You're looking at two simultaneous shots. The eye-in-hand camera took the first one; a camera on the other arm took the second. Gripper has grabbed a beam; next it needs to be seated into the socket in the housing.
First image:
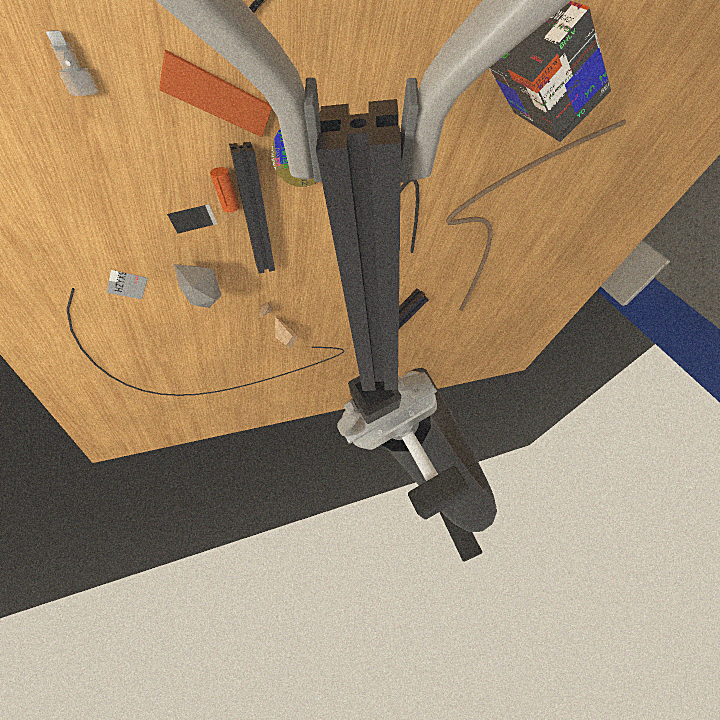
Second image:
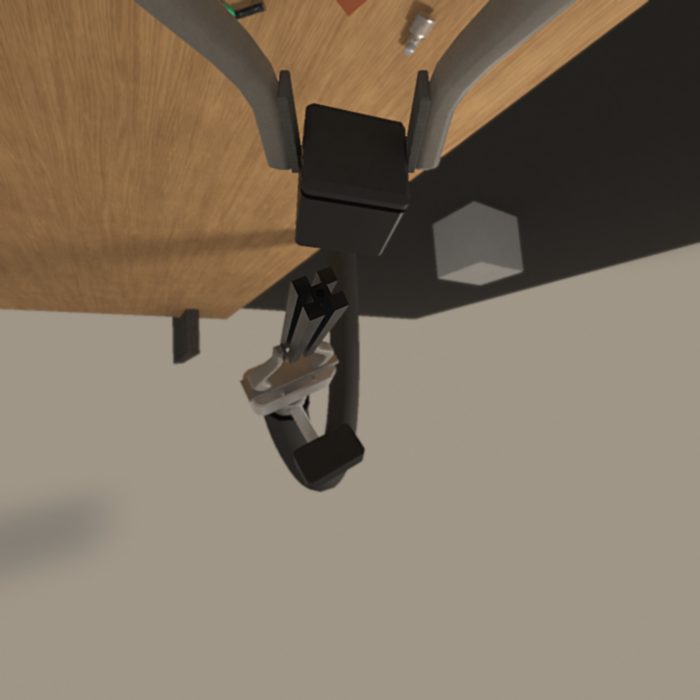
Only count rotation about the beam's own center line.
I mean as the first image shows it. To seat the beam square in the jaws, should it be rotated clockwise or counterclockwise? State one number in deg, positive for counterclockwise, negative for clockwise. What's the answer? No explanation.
1
